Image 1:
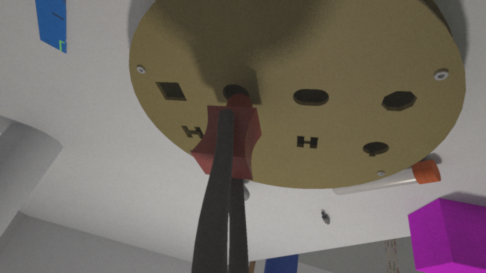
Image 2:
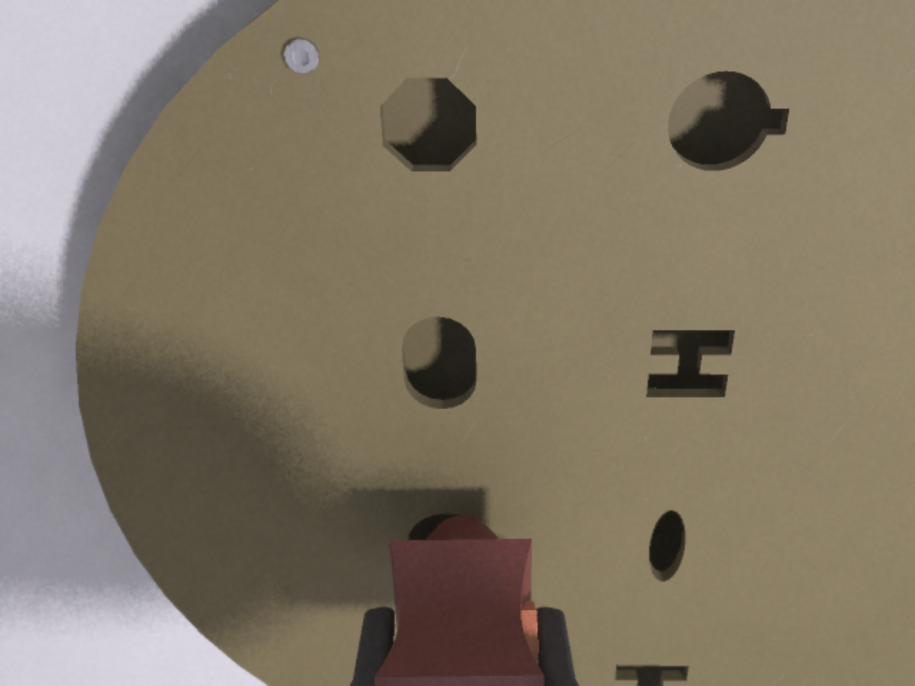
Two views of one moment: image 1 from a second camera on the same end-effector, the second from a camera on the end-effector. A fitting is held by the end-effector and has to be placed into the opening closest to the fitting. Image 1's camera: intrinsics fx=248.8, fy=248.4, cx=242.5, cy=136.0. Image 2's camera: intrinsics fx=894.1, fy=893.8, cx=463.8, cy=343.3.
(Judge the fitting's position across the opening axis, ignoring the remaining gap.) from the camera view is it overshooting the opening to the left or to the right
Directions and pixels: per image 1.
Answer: to the right
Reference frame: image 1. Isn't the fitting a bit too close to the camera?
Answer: No
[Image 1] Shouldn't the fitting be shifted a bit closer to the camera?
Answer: Yes
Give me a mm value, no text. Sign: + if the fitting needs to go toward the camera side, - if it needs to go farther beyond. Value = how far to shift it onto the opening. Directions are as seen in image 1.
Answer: 1.7
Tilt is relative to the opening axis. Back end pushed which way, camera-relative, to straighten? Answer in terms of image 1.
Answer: Toward the camera.
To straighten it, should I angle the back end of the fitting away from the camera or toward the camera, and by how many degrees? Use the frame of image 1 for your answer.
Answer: Toward the camera, 2 degrees
